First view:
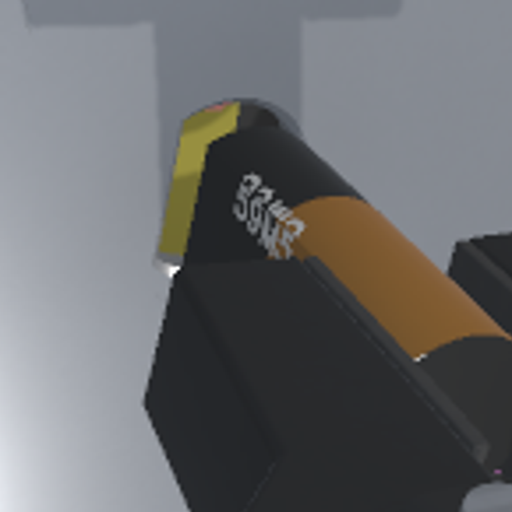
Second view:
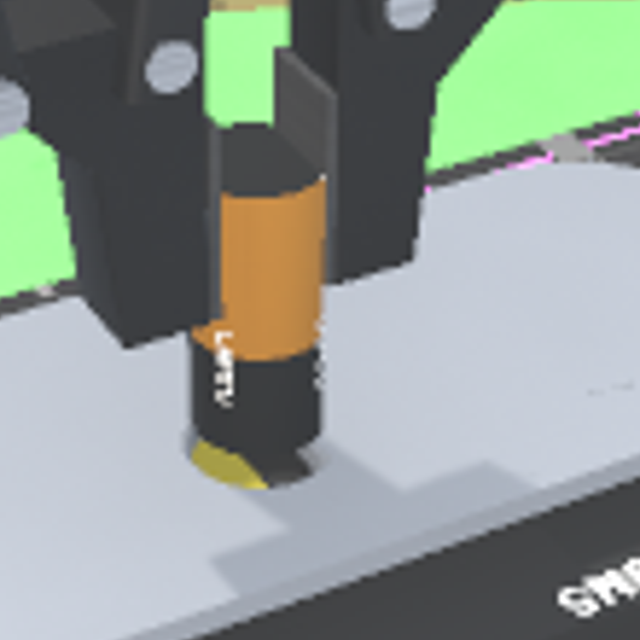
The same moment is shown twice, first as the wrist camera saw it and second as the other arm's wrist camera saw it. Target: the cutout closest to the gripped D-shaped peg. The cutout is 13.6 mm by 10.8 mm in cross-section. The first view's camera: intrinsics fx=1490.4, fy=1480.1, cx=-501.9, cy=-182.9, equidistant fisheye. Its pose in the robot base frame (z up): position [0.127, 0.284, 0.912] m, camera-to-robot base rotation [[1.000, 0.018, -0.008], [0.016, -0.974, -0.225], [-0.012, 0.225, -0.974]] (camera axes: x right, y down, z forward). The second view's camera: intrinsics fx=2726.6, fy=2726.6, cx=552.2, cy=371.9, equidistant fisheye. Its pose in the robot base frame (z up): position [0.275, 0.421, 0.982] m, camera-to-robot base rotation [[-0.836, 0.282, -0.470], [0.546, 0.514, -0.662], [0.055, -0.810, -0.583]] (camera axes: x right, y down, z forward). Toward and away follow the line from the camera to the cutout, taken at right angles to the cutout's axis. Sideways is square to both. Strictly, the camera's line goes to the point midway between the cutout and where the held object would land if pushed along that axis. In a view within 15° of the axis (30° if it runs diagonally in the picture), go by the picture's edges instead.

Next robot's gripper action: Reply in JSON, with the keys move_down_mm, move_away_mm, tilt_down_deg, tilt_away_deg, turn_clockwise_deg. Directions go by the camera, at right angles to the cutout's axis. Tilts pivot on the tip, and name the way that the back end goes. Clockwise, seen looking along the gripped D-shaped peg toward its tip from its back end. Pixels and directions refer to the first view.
{"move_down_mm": 0.0, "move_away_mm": 0.0, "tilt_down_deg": 0, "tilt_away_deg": 0, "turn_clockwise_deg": 0}
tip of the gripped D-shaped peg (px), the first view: [239, 211]
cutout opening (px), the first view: [221, 191]
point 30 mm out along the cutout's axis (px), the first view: [427, 422]
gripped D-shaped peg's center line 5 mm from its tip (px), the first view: [269, 244]
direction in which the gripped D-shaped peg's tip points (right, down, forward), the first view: [0.01, -0.22, 0.97]
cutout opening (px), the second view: [259, 440]
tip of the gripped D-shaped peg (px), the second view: [259, 413]
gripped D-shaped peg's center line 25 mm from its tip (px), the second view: [258, 189]
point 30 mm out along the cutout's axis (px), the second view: [257, 172]
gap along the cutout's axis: 3 mm
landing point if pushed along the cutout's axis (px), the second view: [259, 440]
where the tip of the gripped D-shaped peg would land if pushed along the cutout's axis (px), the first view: [221, 191]
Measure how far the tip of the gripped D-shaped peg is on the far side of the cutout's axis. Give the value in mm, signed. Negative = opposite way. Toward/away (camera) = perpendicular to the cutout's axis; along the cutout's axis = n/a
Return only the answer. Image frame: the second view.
0
